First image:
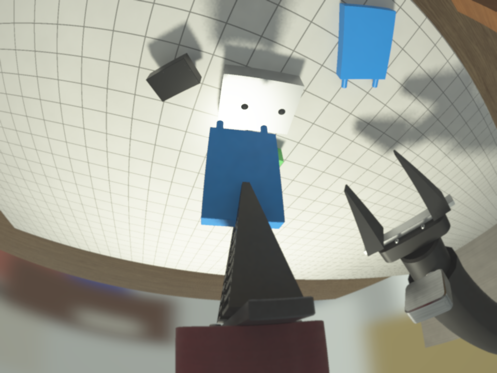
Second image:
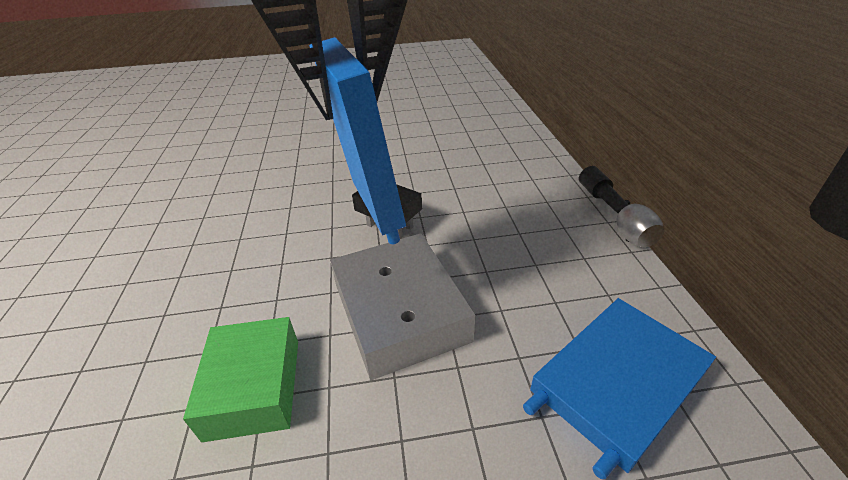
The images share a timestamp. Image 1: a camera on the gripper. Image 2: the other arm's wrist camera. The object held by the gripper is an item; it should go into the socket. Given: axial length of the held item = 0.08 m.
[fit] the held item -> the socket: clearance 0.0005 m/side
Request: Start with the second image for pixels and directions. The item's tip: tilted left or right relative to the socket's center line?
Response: right
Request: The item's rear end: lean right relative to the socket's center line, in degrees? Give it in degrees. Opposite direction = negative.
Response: -7
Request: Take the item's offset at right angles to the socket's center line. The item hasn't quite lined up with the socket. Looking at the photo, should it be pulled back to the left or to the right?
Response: It should be pulled back to the right.
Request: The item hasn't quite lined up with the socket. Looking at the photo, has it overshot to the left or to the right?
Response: It has overshot to the left.
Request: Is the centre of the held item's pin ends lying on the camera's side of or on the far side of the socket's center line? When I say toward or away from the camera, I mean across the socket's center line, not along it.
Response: far side
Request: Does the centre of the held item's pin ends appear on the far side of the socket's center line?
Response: yes
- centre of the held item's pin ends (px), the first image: (242, 124)
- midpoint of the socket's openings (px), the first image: (263, 109)
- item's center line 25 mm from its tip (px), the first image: (242, 149)
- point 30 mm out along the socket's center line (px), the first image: (267, 130)
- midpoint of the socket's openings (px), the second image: (396, 292)
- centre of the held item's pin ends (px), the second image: (382, 221)
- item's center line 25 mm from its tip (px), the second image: (371, 179)
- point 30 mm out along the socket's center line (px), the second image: (391, 247)
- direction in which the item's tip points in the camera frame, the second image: [0.15, 0.73, 0.66]
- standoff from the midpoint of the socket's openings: 29.9 mm
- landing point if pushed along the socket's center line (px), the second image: (388, 265)
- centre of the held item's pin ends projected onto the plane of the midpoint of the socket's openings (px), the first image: (241, 103)
